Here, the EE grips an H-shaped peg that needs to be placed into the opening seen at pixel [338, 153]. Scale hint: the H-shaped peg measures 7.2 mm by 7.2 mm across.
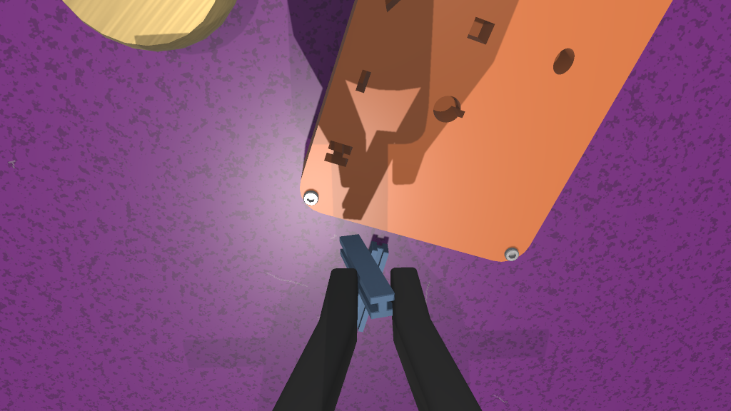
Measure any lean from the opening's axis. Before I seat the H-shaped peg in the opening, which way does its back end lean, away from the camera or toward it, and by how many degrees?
Toward the camera, by 9 degrees.
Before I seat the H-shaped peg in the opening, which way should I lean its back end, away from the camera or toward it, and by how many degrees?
Away from the camera, by 9 degrees.
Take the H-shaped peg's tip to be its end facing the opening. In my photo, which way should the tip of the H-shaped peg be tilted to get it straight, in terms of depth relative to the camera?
Toward the camera
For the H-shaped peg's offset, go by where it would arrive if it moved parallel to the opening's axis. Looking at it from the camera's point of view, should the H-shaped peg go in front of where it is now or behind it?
front
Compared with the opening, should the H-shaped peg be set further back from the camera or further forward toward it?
Further forward
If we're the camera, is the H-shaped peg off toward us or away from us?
away from us
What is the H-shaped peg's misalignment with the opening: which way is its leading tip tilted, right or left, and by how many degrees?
Left, 12 degrees
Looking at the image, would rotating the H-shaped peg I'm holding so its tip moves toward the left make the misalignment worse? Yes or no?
Yes
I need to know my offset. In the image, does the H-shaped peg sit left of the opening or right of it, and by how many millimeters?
Right of it, 3.9 mm
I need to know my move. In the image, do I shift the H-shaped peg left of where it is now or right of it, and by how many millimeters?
Left of it, 3.9 mm
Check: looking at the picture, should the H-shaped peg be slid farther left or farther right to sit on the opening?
Farther left
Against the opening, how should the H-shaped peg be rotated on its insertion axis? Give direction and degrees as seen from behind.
Clockwise 20°
